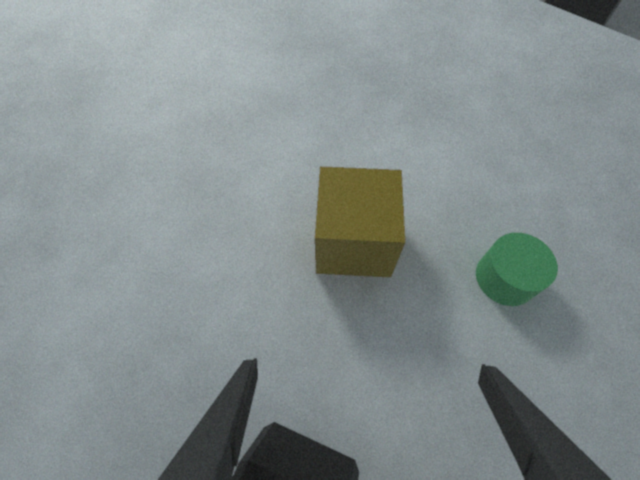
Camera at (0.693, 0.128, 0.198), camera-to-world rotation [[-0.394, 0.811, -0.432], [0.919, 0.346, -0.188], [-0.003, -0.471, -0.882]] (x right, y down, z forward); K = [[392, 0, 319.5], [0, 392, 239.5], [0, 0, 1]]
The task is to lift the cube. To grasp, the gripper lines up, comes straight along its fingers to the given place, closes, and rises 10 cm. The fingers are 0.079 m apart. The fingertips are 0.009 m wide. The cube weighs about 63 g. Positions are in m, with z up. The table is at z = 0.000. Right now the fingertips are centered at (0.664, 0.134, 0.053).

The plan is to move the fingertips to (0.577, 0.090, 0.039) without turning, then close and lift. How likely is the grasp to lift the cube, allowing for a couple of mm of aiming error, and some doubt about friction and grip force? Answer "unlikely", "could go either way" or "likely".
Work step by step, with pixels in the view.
Open fingertips: (263, 174) and (420, 177)
Their height above the table: 0.039 m
Way in: clear.
The fingers overlap it by 0.009 m from their tips.
Width at the pads: 0.041 m
Once gripped, the pads press on it head-on.
Weight: about 63 g
Center of mass: (356, 224)
The pads can hold that.
Answer: likely
